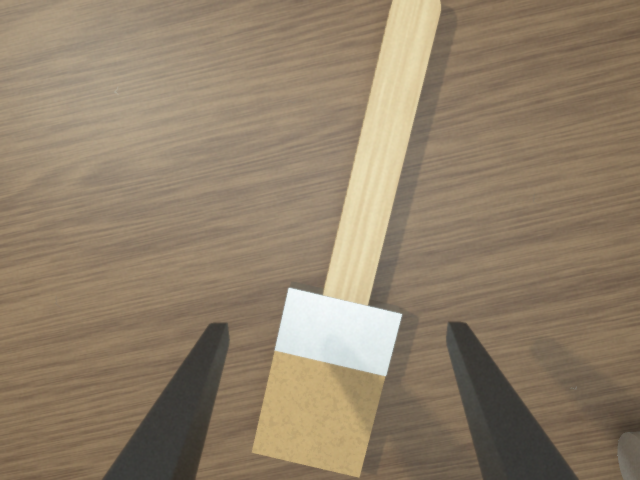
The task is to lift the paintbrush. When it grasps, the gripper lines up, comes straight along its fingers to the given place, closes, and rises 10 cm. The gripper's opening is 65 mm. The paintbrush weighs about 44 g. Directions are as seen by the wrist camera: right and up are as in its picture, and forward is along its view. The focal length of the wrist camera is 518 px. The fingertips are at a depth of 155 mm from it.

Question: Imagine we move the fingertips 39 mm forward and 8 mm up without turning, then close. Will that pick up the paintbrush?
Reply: No.

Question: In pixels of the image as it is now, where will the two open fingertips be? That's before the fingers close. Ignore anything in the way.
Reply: (247, 291) and (421, 290)

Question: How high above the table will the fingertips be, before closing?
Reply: 22 mm
